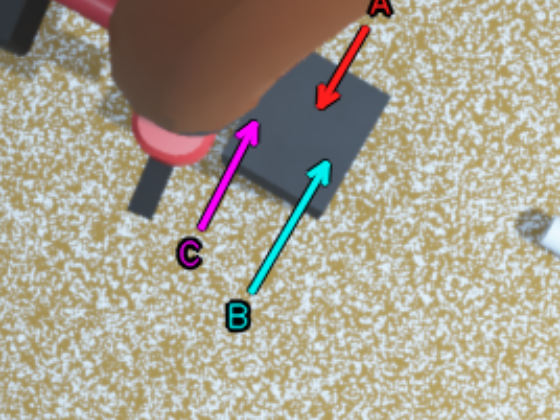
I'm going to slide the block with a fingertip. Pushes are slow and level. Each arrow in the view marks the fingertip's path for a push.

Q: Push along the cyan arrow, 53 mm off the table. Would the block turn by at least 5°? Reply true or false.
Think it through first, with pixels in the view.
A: The push goes from (252, 291) to (326, 164).
In the view, it goes mostly up.
The center of mass is at (304, 131). Projected to the push's height, it's at (306, 126).
The push's line passes right of the center of mass.
Pushing up, right of the center of mass, turns it counterclockwise.
Answer: true
